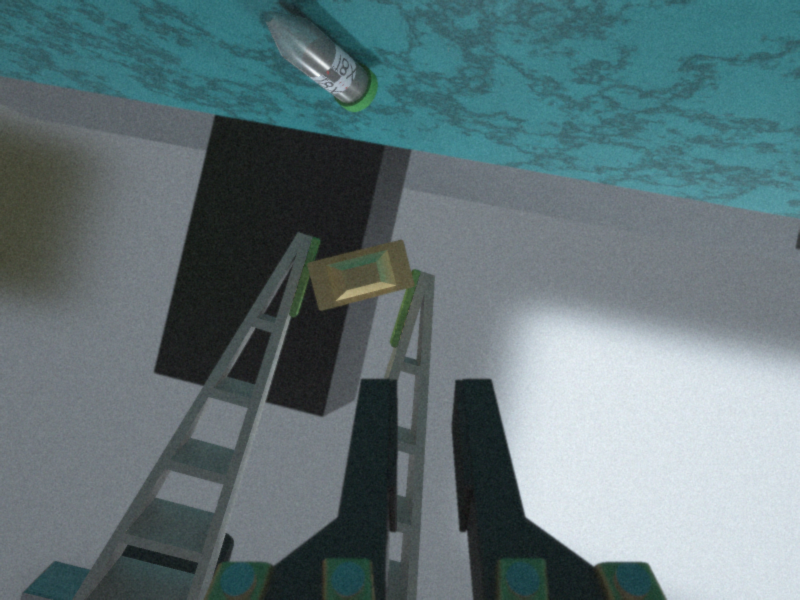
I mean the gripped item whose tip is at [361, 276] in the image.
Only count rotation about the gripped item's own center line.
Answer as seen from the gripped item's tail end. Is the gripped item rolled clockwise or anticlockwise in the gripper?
clockwise

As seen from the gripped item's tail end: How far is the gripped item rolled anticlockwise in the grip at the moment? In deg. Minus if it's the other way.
-32

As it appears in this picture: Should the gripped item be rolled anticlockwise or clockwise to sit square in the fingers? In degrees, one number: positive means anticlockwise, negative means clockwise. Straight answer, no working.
-32

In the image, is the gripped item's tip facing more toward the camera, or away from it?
toward
